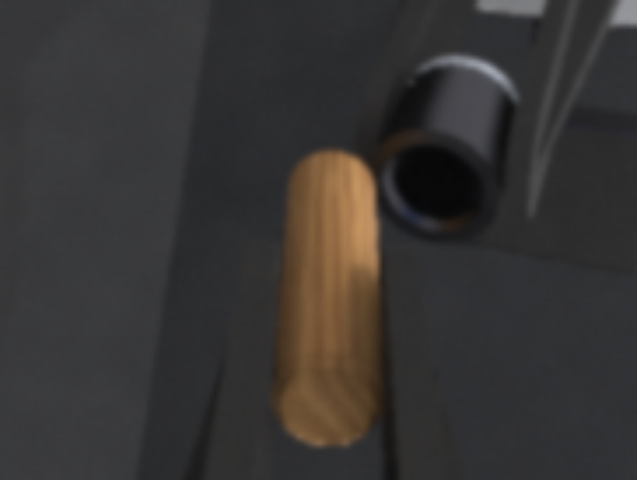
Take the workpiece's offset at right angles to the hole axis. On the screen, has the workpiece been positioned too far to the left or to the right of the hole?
It has been positioned too far to the left.
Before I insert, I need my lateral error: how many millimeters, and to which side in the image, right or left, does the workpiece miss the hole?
14 mm, left
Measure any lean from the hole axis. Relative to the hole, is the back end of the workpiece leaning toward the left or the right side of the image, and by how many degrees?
Toward the right side, 14 degrees
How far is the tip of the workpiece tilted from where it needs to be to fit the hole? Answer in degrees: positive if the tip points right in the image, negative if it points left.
-14°
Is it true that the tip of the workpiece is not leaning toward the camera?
Yes
